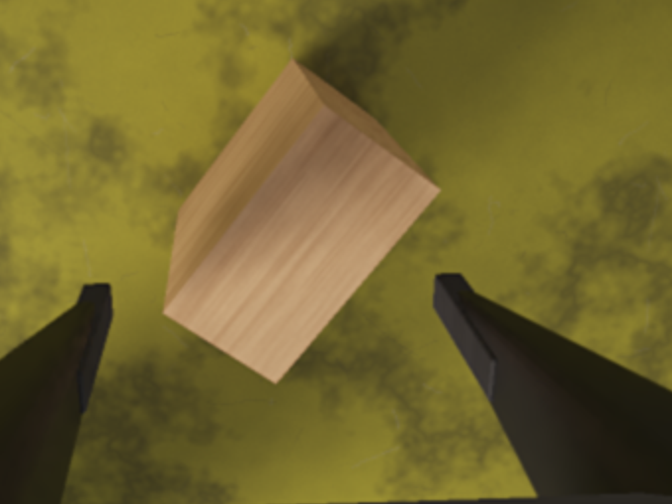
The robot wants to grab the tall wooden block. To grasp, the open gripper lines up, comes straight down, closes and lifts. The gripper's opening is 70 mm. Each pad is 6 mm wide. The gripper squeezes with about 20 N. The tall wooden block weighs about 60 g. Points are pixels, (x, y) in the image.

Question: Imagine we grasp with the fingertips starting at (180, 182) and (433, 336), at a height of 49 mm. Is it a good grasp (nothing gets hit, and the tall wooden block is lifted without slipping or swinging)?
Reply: Yes.
